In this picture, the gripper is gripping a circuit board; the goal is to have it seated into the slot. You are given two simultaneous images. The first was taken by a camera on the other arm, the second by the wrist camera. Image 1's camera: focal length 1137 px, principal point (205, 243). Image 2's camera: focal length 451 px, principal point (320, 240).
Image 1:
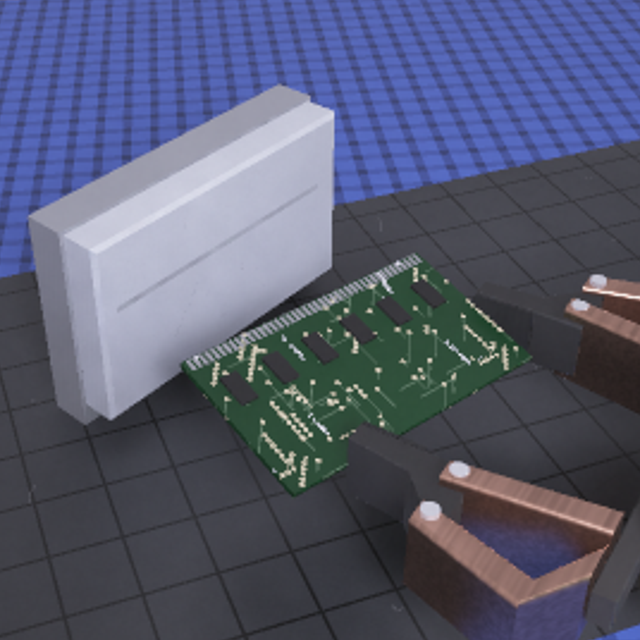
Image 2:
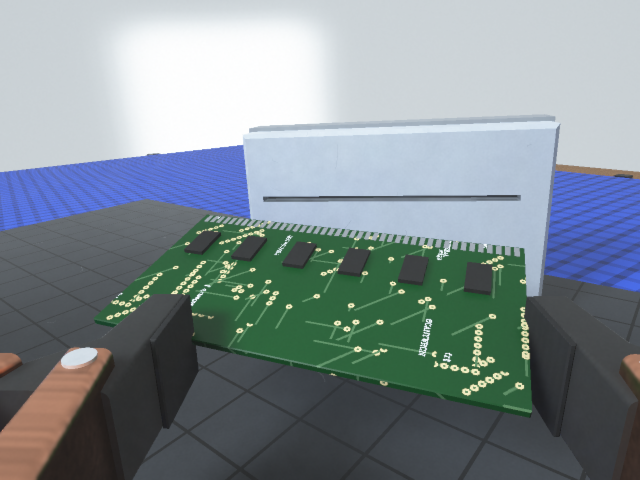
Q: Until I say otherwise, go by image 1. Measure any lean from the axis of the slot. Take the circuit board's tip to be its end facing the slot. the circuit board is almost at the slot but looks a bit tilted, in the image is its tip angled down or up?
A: its tip is angled up.
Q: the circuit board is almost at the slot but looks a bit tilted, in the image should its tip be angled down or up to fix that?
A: its tip should be angled down.
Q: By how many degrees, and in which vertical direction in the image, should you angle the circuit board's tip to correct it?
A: 16.4° down
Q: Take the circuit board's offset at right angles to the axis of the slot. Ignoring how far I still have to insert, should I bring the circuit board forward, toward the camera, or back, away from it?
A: I should bring it back.
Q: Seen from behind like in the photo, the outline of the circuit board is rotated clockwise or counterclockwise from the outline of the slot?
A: clockwise
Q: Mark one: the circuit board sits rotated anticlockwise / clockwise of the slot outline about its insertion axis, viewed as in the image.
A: clockwise
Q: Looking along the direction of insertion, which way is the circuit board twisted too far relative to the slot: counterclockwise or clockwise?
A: clockwise
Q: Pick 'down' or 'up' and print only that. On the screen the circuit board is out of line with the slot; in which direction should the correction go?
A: up
